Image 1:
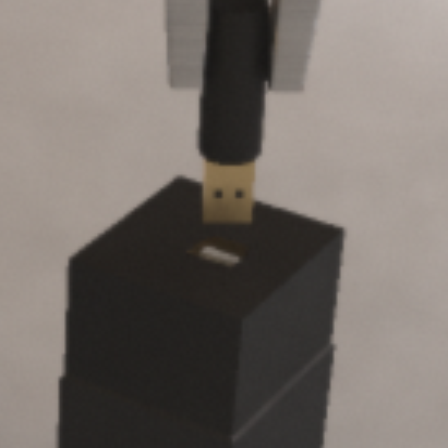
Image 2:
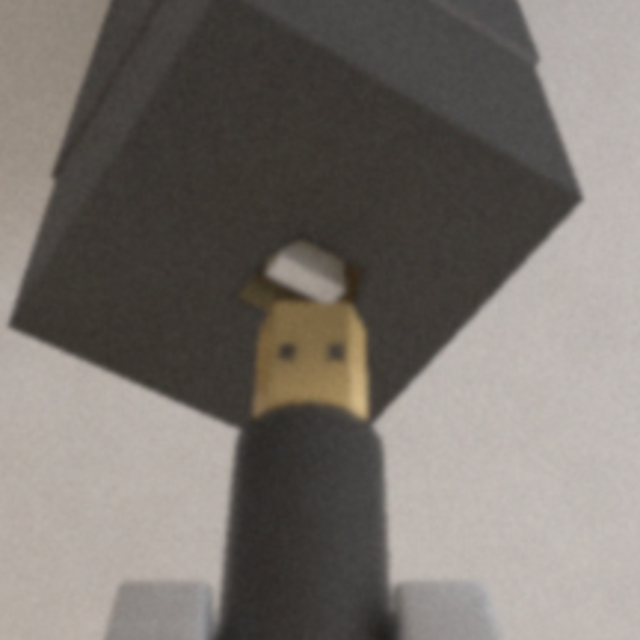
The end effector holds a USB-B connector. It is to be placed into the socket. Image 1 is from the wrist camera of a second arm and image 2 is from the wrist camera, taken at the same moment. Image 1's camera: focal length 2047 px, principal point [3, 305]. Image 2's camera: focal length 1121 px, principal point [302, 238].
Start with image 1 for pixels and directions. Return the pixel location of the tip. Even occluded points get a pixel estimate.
[226, 211]

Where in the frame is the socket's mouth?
[220, 250]

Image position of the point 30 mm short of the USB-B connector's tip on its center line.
[235, 52]

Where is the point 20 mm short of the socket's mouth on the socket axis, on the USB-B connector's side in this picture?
[229, 145]

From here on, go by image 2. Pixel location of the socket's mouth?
[306, 287]

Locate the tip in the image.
[312, 335]

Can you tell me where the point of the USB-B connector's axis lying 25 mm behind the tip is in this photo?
[304, 618]

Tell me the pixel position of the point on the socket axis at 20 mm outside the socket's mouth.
[306, 466]

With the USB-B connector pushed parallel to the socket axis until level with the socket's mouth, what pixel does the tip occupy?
[311, 279]

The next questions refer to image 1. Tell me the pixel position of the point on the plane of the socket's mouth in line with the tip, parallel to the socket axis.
[222, 248]

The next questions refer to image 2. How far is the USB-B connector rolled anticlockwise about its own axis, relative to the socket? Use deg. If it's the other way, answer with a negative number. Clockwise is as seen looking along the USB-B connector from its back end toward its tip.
33

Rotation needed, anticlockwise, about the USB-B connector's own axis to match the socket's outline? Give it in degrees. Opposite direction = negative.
-33

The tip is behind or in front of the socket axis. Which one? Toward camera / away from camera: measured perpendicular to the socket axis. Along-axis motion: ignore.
In front

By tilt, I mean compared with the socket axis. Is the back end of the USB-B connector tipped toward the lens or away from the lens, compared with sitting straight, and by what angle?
Away from the lens, 2°

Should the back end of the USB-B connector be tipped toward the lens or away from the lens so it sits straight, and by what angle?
Toward the lens, 2°
